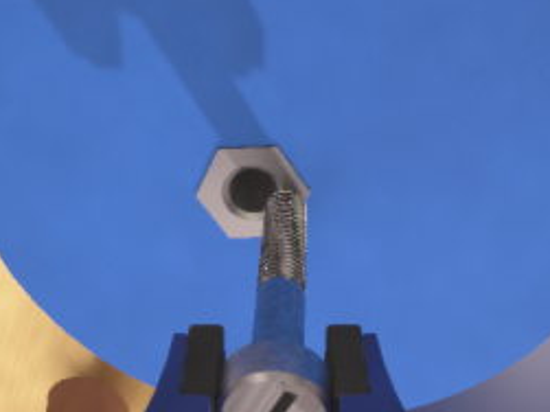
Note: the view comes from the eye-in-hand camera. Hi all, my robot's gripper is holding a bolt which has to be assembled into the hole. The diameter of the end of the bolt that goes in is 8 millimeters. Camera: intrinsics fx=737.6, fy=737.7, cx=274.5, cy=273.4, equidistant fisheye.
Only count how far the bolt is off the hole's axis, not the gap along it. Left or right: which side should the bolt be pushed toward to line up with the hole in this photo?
left
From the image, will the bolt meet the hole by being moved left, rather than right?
Yes
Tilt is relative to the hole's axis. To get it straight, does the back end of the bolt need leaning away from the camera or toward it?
Toward the camera
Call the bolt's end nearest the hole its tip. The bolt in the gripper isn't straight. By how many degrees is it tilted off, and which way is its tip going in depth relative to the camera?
2°, tip toward the camera
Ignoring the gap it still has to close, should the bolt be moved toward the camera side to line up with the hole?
Yes
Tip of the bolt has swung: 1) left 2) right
1
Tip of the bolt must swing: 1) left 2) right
2
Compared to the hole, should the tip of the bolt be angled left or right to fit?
Right.
